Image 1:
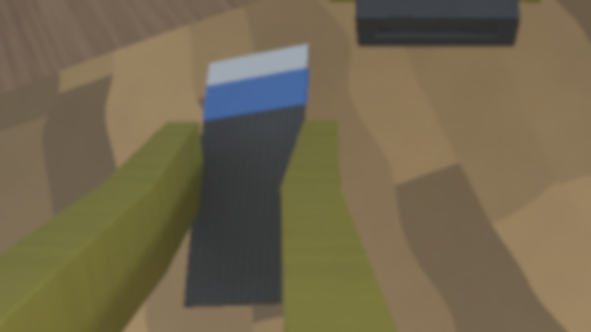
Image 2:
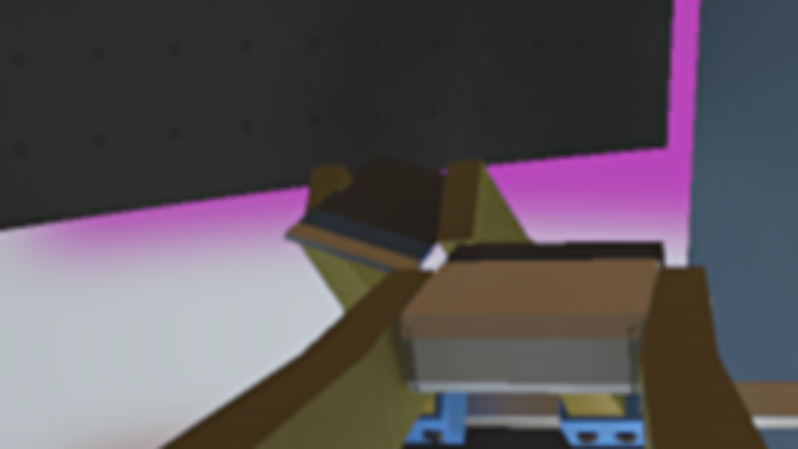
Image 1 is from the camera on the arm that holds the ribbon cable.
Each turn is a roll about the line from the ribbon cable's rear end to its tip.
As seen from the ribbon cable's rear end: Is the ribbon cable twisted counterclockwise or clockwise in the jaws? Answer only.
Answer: counterclockwise
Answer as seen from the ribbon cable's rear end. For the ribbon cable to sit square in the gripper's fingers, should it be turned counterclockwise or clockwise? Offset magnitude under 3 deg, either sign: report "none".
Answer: clockwise
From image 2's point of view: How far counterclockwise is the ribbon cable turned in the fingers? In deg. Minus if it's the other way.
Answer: -19.4
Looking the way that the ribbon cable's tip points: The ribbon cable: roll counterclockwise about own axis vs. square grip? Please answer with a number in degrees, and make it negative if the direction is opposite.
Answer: 19.4
